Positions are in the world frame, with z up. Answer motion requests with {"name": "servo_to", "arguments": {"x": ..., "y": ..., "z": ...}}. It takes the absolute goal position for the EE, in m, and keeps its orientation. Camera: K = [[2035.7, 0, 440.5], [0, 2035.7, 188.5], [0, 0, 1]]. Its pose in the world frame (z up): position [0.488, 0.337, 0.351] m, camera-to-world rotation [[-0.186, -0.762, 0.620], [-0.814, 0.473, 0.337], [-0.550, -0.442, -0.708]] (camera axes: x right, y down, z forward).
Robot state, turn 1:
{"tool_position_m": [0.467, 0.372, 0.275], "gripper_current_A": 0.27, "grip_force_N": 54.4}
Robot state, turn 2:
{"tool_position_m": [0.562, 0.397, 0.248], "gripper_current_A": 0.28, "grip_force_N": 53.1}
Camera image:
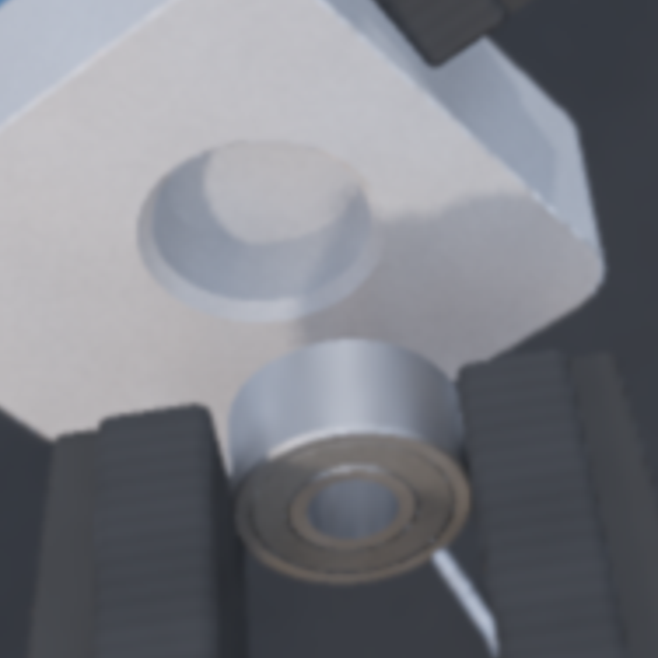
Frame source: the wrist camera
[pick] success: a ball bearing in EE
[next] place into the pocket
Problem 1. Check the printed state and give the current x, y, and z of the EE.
[0.562, 0.397, 0.248]
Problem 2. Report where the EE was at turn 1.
[0.467, 0.372, 0.275]
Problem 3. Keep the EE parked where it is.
{"name": "servo_to", "arguments": {"x": 0.562, "y": 0.397, "z": 0.248}}
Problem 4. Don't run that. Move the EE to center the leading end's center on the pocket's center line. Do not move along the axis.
{"name": "servo_to", "arguments": {"x": 0.562, "y": 0.402, "z": 0.251}}
